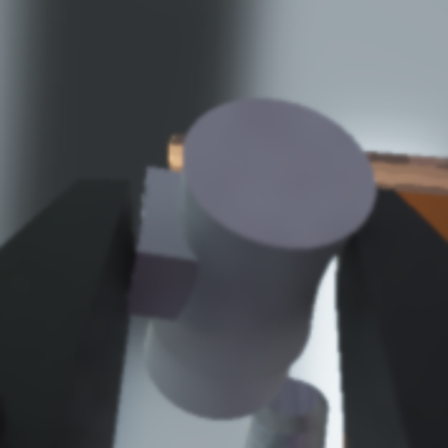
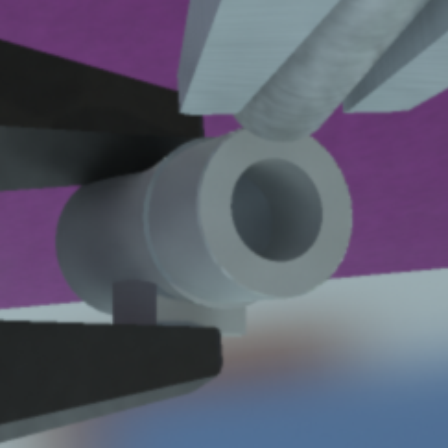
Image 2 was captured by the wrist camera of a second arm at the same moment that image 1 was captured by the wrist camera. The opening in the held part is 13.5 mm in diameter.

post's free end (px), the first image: (291, 396)
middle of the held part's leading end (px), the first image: (216, 356)
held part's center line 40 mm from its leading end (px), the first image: (271, 195)
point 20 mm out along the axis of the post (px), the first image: (298, 299)
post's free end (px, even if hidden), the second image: (273, 100)
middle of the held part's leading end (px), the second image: (277, 209)
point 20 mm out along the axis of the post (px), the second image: (233, 157)
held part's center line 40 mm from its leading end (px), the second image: (135, 241)
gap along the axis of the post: 7 mm
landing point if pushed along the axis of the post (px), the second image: (294, 191)
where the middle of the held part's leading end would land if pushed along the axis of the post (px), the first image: (215, 388)
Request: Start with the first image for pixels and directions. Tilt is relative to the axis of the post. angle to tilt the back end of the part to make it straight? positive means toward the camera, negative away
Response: -17°
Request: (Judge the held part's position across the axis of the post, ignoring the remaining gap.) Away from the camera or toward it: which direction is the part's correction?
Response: Toward the camera.
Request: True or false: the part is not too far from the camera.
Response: False
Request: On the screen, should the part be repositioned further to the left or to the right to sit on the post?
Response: It should be repositioned further to the right.
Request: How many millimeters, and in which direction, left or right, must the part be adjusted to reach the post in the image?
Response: 12 mm, right
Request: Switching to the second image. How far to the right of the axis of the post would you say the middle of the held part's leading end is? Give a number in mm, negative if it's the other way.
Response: 1
